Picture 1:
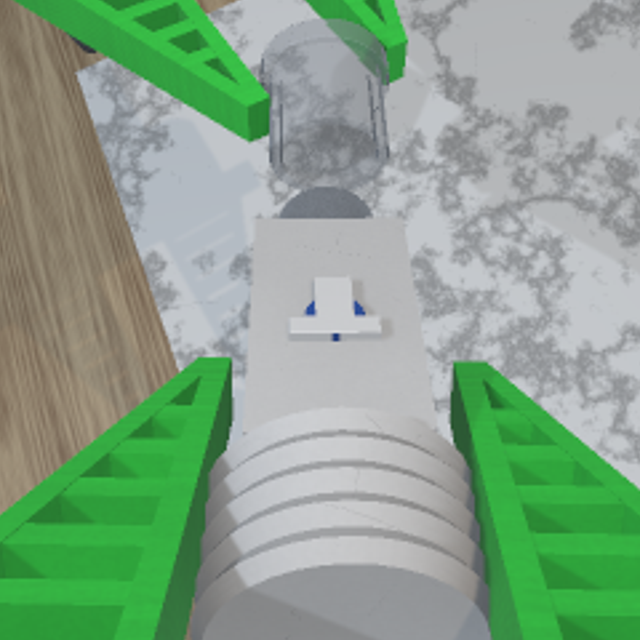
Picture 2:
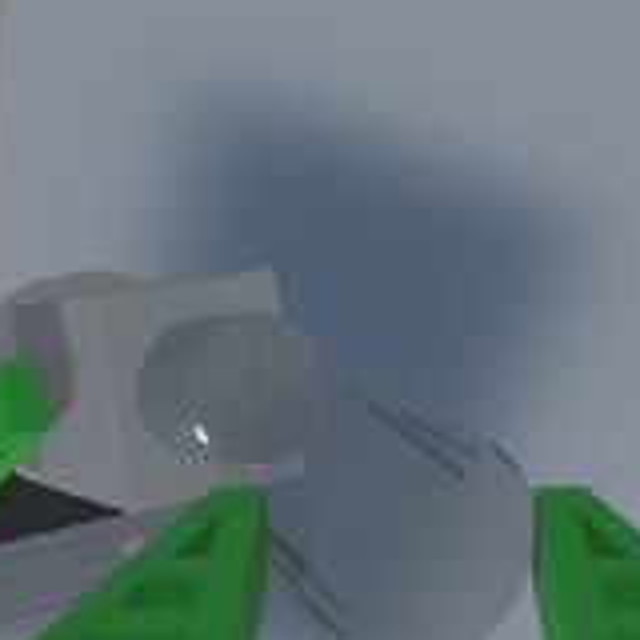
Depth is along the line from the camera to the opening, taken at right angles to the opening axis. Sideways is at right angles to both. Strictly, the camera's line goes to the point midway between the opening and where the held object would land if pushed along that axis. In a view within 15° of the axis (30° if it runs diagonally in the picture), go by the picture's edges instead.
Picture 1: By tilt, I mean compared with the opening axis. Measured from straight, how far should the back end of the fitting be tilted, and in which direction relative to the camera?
18°, away from the camera
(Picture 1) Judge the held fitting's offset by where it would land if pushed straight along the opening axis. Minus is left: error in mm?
-1 mm
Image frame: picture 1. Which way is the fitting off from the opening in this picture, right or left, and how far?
Left, 1 mm
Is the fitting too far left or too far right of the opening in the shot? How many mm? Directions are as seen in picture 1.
Left, 1 mm
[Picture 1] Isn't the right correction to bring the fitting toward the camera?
Yes
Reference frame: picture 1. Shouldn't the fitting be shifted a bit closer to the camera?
Yes
